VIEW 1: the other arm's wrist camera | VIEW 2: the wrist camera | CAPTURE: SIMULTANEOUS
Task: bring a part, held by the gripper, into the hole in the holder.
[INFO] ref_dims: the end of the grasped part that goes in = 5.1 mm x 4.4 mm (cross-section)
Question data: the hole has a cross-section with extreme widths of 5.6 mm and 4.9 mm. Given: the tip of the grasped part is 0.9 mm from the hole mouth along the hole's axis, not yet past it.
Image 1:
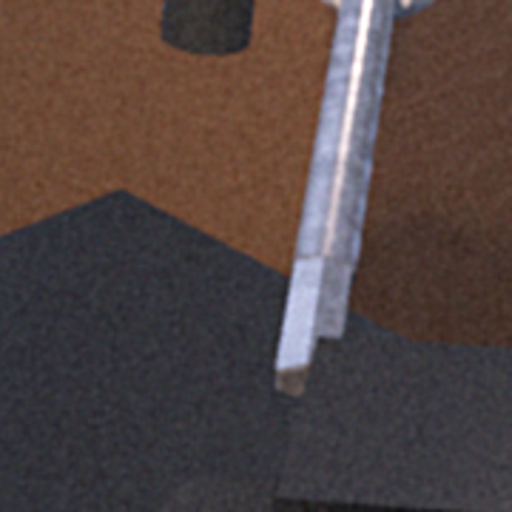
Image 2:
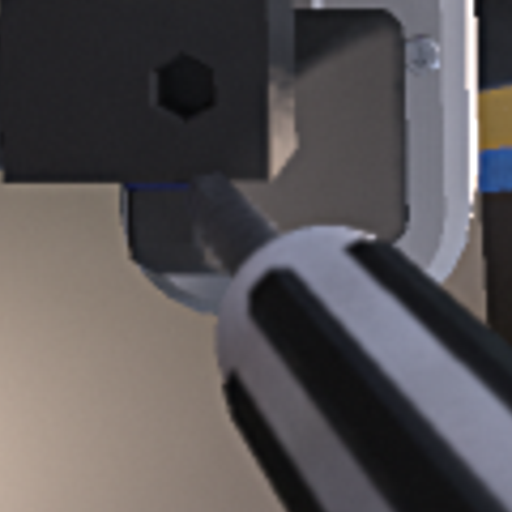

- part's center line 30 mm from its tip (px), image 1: (353, 88)
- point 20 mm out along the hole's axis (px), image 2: (134, 127)
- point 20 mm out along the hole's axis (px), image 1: (453, 268)
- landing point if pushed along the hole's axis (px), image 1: (303, 393)
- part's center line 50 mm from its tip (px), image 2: (334, 347)
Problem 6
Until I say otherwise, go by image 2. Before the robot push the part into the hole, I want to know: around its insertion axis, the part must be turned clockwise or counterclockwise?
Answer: Counterclockwise
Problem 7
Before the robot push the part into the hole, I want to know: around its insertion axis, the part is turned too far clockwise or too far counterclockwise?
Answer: Too far clockwise
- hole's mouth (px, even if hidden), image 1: (433, 426)
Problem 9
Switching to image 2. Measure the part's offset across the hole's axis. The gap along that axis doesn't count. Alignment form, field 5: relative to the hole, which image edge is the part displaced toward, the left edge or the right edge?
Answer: Right edge
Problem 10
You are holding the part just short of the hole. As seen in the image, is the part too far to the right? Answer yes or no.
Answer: Yes
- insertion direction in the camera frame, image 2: [0.03, -0.03, 1.00]
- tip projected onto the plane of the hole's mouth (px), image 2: (211, 197)
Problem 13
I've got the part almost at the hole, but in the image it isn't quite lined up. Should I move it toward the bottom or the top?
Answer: top
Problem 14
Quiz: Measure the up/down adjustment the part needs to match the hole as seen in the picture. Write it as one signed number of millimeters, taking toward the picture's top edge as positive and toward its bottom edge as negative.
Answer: +9.5 mm
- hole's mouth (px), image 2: (182, 88)
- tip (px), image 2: (209, 199)
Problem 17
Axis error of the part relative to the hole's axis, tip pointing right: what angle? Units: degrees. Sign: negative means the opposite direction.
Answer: -19
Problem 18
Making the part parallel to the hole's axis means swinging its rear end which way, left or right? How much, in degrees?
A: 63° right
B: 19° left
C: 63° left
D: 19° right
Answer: B
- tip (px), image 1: (305, 385)
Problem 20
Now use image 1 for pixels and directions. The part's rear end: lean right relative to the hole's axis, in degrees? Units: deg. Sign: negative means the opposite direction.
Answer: -3
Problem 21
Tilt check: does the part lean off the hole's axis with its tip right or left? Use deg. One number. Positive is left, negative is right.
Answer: -3
